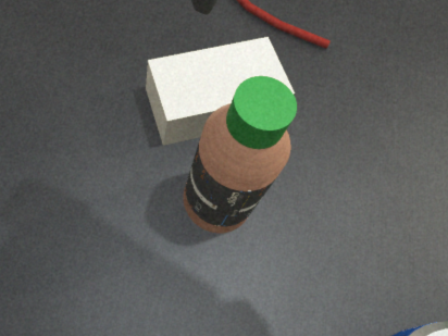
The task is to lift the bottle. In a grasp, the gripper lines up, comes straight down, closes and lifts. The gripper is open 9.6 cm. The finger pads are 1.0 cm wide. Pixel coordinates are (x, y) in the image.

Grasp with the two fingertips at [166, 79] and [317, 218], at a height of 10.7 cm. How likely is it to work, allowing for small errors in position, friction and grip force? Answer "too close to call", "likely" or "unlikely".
too close to call
